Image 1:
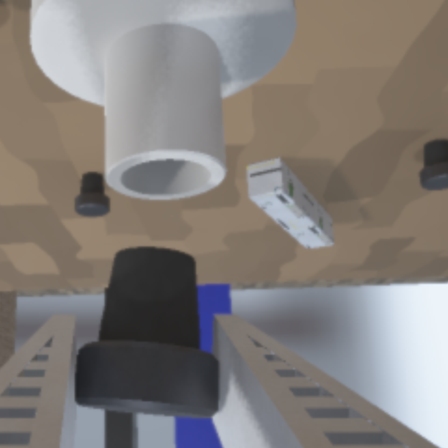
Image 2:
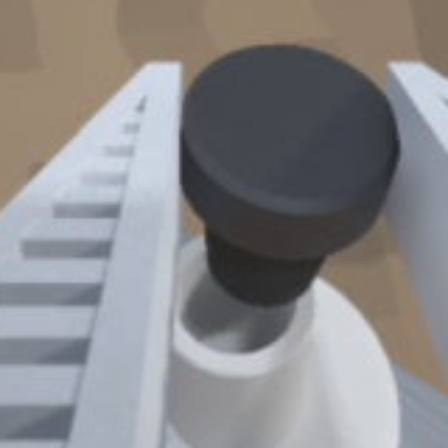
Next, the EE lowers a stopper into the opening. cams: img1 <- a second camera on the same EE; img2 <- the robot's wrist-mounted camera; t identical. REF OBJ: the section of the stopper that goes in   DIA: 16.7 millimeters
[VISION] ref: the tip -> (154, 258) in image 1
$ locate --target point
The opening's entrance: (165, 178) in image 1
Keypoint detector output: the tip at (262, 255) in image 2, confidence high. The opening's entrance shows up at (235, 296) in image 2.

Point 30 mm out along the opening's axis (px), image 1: (170, 338)
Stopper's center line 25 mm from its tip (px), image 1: (144, 408)
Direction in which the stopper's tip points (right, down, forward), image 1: [0.09, -0.96, 0.28]
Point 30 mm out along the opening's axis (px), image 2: (239, 155)
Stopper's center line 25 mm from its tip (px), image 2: (292, 118)
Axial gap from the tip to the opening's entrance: 17 mm
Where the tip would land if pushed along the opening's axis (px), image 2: (257, 328)
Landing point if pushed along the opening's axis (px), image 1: (152, 167)
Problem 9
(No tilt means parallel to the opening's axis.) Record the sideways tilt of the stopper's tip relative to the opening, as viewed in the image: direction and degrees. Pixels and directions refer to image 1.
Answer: Right, 5°
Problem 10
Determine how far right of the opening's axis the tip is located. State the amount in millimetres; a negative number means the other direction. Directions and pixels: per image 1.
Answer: -2
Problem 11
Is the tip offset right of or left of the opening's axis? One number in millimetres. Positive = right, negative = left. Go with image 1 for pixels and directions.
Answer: -2
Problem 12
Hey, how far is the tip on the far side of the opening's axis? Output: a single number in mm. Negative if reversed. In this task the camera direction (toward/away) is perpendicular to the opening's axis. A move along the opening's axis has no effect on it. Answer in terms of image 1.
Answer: -5
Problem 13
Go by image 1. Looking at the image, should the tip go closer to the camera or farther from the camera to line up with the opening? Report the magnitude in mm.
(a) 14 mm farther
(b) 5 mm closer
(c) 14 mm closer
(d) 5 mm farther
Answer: d
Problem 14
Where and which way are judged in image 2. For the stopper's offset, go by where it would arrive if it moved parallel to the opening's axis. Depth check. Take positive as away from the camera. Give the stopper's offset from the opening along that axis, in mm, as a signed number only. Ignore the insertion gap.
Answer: -5
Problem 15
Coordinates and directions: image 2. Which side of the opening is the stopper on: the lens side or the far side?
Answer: the lens side
